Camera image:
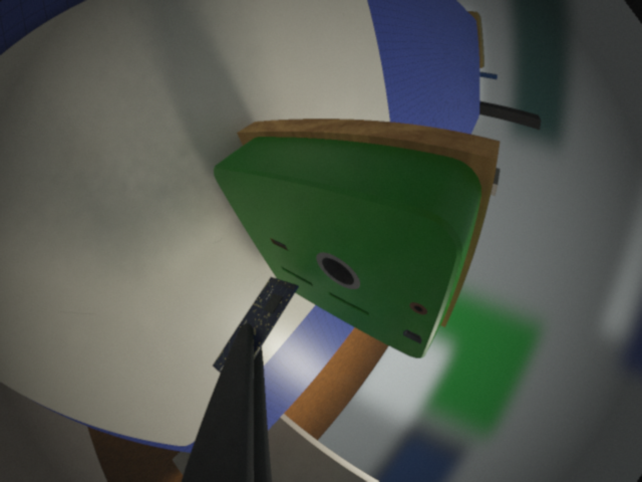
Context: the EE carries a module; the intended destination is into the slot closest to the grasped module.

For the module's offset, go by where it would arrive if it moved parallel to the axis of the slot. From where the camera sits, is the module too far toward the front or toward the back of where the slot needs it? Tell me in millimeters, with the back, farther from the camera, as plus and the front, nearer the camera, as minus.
+4 mm

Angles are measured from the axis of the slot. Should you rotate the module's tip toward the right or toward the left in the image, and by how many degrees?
Toward the right, 8°

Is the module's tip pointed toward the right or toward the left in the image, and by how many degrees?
Toward the left, 8°

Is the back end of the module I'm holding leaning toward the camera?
Yes.

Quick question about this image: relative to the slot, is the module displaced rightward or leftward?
It's displaced leftward.

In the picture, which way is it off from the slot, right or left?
left
